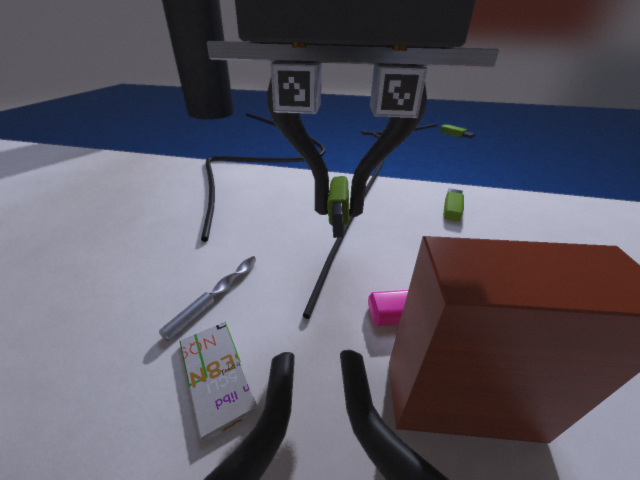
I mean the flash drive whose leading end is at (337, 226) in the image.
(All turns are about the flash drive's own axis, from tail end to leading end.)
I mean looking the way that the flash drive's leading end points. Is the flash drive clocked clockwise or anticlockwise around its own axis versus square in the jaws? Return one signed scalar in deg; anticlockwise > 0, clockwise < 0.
-7

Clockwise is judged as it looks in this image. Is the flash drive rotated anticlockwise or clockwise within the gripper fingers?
Anticlockwise

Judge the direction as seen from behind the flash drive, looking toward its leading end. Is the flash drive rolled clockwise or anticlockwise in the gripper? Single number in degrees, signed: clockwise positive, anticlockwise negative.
7
